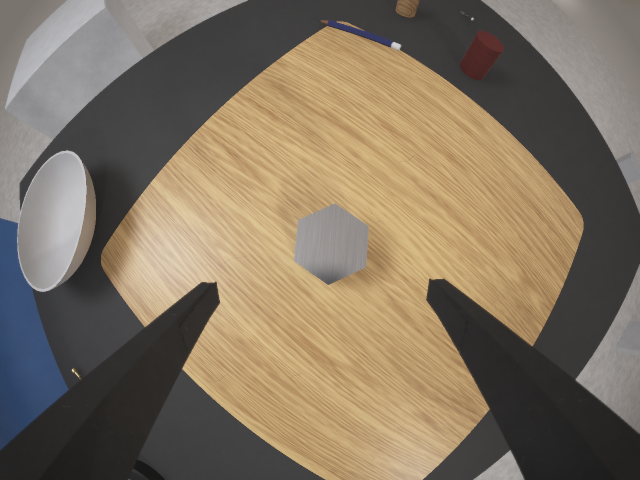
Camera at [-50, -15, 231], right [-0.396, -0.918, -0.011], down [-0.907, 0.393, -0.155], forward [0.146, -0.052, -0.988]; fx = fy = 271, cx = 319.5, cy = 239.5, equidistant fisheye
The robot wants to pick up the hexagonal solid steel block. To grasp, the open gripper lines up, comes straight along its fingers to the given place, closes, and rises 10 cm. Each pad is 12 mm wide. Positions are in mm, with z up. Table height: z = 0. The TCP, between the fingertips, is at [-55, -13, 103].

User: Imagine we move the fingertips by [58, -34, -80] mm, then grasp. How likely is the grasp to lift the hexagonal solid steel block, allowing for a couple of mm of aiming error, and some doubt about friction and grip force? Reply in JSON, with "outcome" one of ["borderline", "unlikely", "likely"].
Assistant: {"outcome": "unlikely"}

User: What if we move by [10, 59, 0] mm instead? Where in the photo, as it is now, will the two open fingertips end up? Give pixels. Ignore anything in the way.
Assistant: [129, 309] and [309, 320]

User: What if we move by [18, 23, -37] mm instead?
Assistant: [199, 278] and [360, 278]

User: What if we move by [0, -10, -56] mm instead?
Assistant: [261, 284] and [410, 281]
